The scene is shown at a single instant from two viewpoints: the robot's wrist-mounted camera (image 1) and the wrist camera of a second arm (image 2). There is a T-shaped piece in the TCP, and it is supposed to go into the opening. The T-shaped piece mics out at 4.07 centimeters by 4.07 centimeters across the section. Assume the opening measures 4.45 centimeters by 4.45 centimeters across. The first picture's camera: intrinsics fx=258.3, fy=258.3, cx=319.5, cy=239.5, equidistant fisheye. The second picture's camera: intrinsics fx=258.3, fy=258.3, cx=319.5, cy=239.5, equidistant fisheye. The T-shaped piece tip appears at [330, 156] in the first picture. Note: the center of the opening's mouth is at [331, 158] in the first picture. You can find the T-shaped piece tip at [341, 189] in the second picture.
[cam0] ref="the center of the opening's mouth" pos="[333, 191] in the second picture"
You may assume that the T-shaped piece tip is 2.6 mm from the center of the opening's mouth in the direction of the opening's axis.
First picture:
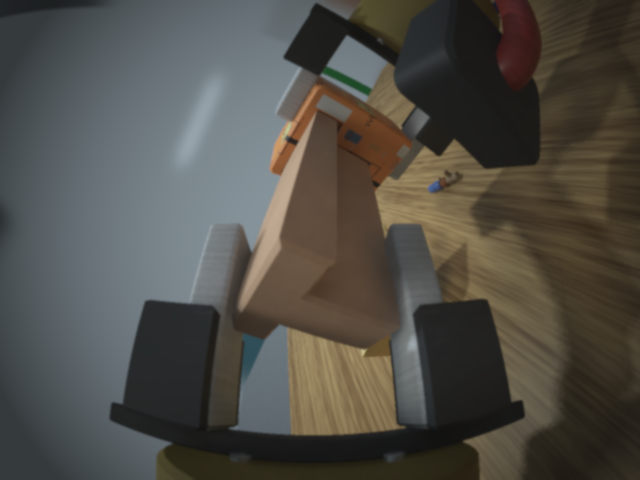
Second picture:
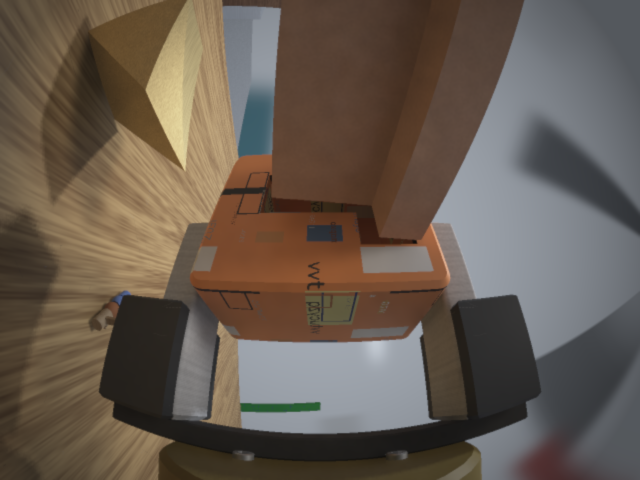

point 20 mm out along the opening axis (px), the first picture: [335, 175]
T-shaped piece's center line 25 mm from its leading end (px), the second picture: [357, 113]
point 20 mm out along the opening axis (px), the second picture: [336, 134]
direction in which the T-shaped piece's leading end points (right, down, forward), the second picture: [-0.13, 0.66, 0.74]
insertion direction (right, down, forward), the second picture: [0.00, 0.66, 0.75]
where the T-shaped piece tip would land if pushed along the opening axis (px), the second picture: [340, 195]
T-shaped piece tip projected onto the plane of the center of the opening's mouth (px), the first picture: [330, 154]

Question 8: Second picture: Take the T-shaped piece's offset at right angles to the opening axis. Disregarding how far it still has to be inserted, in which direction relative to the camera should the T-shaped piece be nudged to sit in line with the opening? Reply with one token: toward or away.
away

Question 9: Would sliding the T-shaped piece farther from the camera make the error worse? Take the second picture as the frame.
No

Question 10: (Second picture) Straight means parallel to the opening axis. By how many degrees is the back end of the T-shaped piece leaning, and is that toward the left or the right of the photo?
7.1°, toward the right.

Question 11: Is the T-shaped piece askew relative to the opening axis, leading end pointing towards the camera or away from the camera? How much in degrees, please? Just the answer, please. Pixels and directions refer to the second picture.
0.8 deg towards

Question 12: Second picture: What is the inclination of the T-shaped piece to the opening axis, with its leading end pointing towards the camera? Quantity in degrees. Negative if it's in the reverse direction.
0.8

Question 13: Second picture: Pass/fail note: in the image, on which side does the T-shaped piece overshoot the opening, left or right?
Right

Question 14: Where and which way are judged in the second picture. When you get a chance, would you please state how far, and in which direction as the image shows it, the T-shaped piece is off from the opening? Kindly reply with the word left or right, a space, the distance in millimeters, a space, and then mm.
right 2.3 mm

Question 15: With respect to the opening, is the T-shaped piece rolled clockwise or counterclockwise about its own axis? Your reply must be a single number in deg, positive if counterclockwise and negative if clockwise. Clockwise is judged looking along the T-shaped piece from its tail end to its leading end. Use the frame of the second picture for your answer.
1.4
